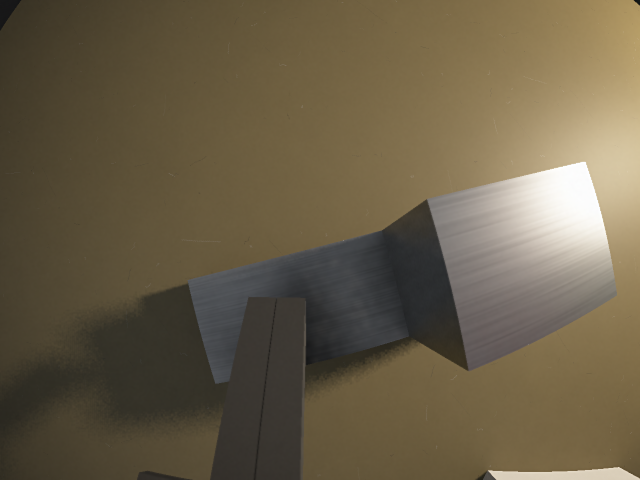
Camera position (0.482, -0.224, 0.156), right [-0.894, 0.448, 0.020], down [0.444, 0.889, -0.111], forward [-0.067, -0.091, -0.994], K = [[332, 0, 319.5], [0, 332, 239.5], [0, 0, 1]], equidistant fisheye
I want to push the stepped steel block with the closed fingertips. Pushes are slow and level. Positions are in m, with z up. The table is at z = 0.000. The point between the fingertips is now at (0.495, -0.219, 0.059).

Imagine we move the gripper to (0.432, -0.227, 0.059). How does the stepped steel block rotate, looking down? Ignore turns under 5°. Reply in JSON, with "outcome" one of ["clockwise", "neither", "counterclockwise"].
{"outcome": "clockwise"}
